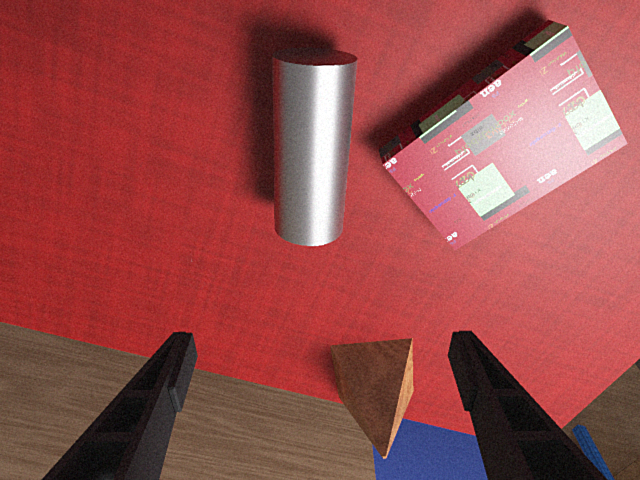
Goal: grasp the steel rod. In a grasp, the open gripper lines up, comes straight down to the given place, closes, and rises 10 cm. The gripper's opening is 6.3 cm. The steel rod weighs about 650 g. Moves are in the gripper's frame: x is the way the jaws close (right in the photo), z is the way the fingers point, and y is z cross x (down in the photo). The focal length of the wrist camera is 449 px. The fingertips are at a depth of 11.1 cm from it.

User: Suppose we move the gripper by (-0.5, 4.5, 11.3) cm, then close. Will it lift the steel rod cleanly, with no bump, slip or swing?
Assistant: No.
